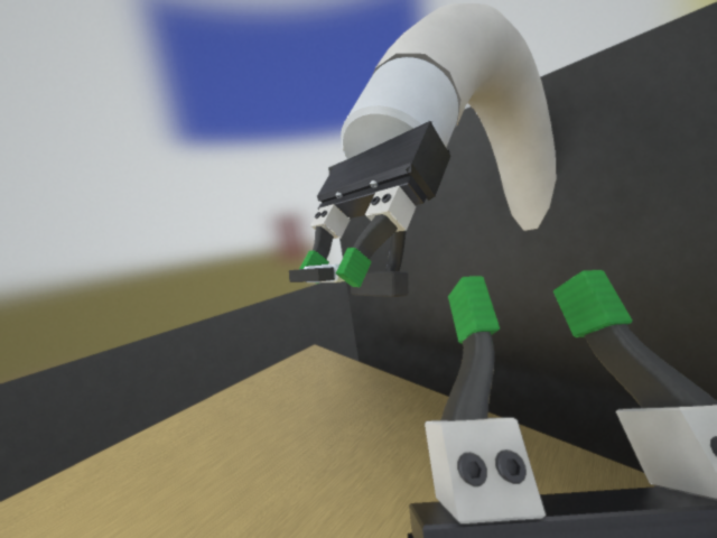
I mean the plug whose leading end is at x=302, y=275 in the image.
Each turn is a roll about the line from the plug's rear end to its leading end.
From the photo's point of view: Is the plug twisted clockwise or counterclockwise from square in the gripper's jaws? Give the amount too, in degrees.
Counterclockwise, 3.2°
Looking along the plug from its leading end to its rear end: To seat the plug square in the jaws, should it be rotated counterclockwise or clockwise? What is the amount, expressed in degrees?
Clockwise, 3.2°
